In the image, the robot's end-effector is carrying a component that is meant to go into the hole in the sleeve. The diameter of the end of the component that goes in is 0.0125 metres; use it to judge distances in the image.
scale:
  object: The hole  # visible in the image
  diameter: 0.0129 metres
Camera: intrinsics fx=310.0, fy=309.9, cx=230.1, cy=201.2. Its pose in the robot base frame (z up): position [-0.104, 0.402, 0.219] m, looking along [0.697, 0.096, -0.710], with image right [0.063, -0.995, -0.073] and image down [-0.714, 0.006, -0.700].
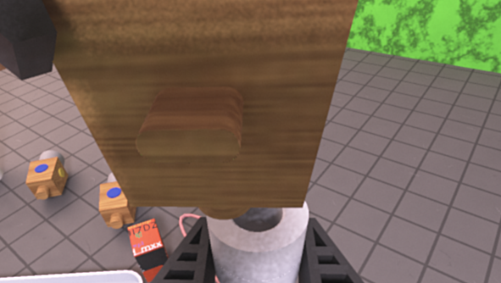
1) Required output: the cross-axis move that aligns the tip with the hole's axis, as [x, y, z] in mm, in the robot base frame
[5.2, -6.8, -0.1]

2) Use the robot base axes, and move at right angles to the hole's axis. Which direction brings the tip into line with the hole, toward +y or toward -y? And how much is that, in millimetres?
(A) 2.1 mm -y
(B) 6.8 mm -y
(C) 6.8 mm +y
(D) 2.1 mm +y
B

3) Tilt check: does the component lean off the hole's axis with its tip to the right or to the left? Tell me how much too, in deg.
0°

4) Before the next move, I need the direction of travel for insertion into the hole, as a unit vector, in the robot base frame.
[0.00, 0.02, -1.00]

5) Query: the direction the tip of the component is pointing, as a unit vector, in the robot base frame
[0.00, 0.02, -1.00]

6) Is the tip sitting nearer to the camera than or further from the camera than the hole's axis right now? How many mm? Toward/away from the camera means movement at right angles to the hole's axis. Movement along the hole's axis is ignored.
Nearer, 4.7 mm
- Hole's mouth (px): [256, 210]
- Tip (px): [225, 199]
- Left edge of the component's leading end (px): [198, 200]
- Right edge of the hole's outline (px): [282, 209]
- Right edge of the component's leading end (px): [252, 198]
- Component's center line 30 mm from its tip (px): [211, 56]
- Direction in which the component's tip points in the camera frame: [0.05, 0.70, 0.71]
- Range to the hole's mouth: 7.7 cm
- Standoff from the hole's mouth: 9.0 mm
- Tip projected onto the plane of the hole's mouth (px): [227, 226]
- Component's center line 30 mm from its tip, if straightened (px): [211, 55]
